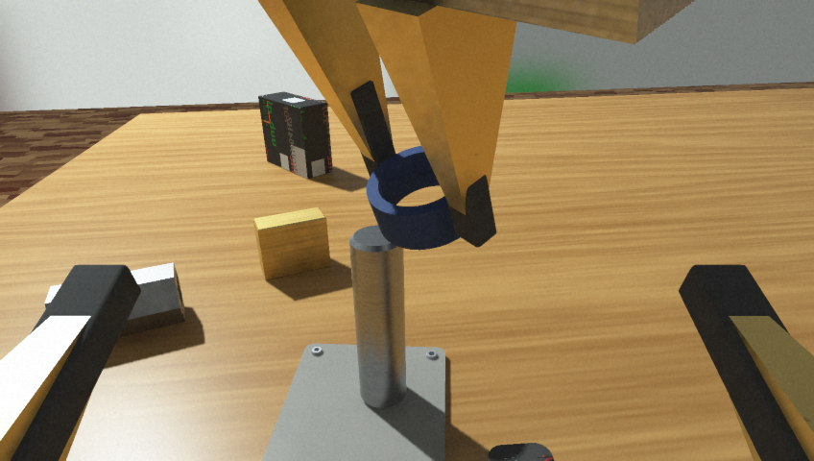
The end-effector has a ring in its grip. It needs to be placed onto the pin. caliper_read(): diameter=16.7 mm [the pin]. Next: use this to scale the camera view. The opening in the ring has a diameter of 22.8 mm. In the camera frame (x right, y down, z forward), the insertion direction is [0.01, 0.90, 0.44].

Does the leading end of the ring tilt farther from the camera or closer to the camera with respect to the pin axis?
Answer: Farther

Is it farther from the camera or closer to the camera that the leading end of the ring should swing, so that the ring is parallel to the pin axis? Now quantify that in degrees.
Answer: 16.4° closer

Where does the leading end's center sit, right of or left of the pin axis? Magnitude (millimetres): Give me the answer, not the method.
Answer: 15.8 mm right

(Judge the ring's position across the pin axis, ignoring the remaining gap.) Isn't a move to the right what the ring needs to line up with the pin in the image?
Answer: No

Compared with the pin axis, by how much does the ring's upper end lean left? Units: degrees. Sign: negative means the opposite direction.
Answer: 13.6

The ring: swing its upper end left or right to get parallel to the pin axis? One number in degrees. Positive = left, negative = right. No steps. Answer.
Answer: -13.6

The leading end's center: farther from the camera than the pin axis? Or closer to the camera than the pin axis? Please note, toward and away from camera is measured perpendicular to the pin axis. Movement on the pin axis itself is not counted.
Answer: Closer

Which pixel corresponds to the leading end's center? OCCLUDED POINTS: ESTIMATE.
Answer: (429, 212)

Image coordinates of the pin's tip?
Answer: (376, 235)

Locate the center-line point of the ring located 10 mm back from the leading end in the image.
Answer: (421, 184)

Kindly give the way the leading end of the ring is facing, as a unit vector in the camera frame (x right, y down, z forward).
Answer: [0.24, 0.71, 0.66]

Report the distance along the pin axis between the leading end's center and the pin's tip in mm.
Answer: 12.1 mm

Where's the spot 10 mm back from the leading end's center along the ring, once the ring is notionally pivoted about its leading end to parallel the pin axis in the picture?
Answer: (429, 178)

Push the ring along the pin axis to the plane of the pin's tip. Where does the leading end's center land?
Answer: (429, 250)
